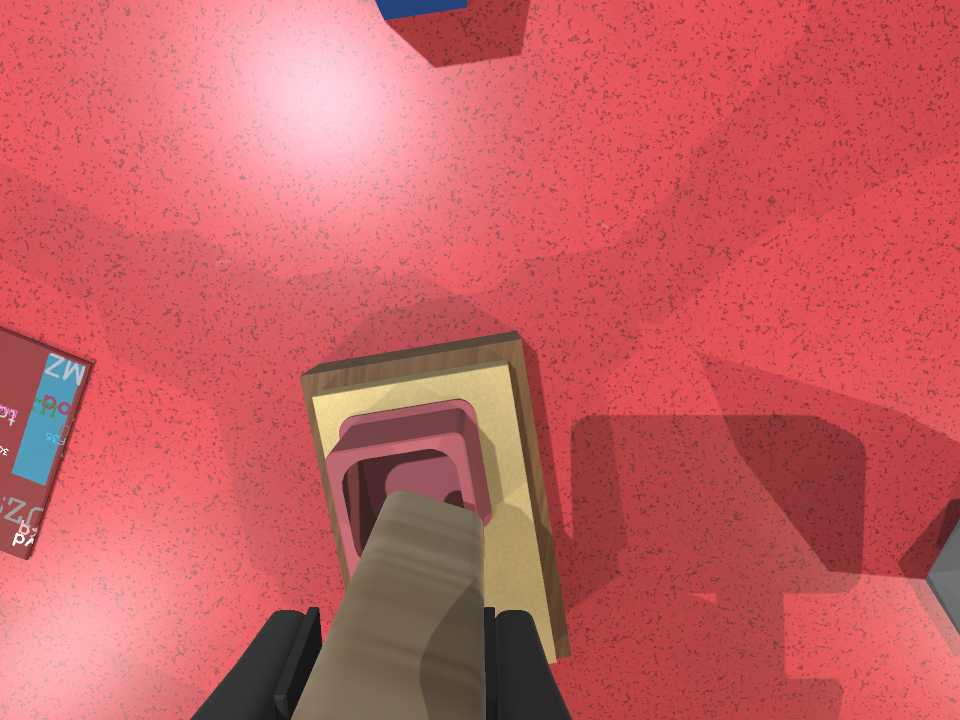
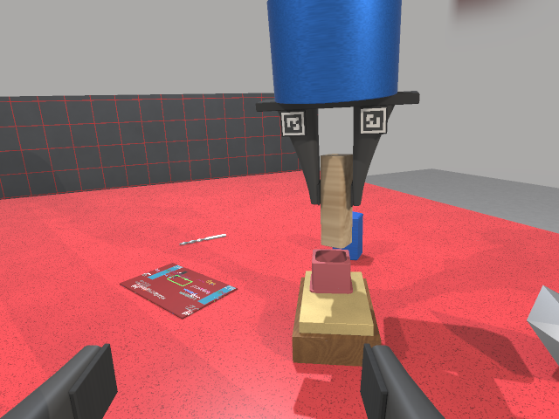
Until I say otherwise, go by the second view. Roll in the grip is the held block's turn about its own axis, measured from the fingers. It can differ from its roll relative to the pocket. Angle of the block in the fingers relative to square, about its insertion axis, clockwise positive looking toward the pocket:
+17.8°

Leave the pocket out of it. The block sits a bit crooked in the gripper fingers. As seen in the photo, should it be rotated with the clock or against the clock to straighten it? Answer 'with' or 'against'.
against

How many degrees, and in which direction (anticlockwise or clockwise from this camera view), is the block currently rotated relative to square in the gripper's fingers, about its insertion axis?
17.8°, clockwise

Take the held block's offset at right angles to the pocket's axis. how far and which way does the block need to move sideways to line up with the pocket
4.3 mm left

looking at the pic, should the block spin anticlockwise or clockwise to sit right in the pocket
anticlockwise

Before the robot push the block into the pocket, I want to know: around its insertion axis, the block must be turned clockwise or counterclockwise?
Counterclockwise

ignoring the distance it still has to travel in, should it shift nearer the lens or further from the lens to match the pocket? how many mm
further from the lens, 3.3 mm
